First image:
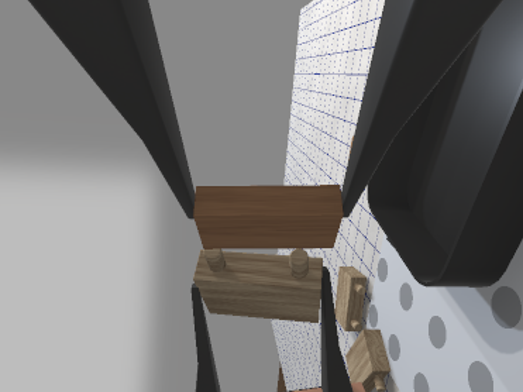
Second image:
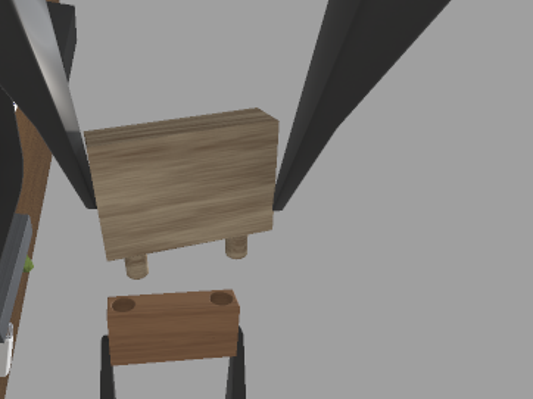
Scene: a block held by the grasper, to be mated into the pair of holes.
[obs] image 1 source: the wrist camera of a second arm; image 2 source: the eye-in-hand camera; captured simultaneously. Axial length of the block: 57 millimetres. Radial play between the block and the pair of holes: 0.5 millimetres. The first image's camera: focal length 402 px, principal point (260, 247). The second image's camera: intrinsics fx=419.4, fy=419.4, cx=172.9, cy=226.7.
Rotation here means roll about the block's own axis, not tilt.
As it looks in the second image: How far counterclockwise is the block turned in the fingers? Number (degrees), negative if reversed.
15
